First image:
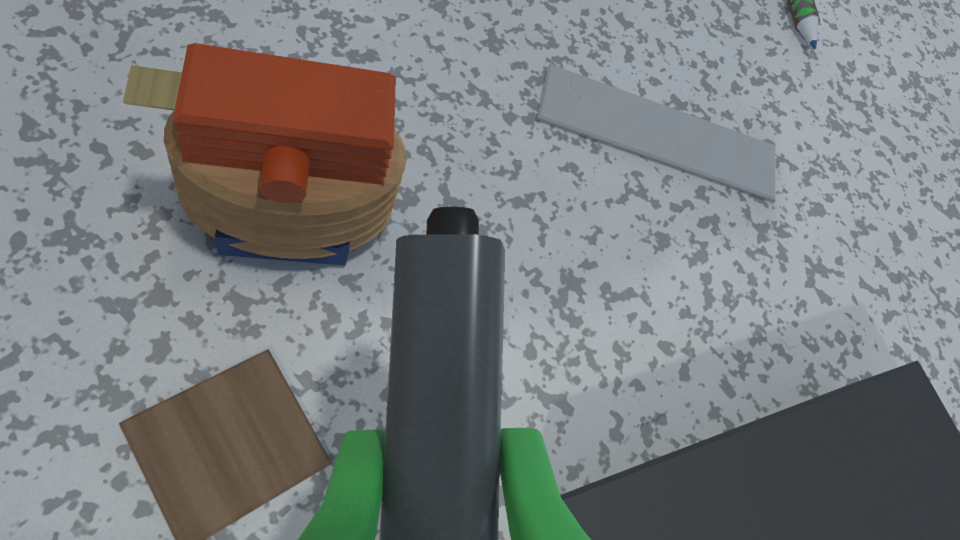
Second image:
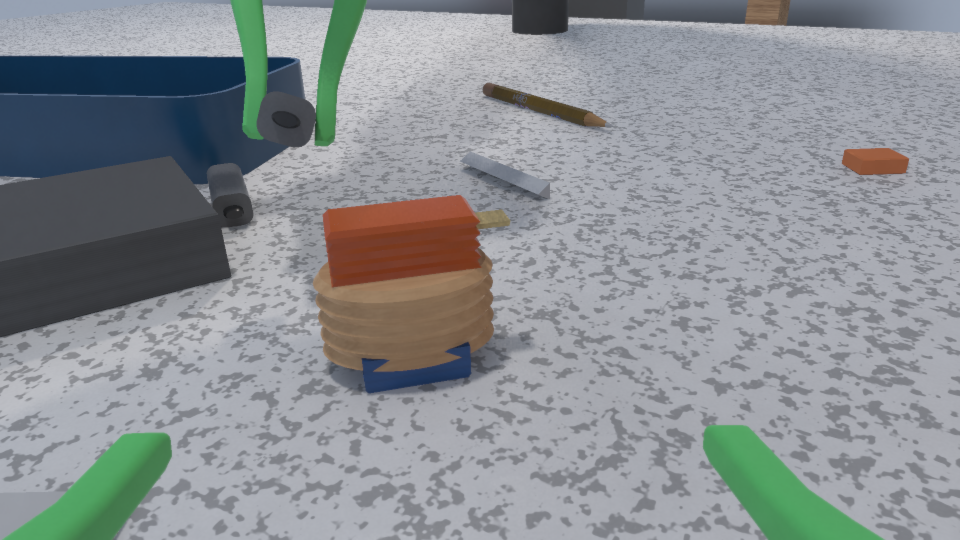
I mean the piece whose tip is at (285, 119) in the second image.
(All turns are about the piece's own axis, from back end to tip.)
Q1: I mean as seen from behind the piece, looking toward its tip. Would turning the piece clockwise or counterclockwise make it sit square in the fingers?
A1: Clockwise

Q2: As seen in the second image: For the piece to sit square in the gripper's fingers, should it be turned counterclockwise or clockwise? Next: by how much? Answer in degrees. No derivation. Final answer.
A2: Counterclockwise, 10 degrees

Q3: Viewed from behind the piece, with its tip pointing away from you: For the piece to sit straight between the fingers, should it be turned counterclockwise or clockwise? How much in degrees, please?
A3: Clockwise, 10 degrees
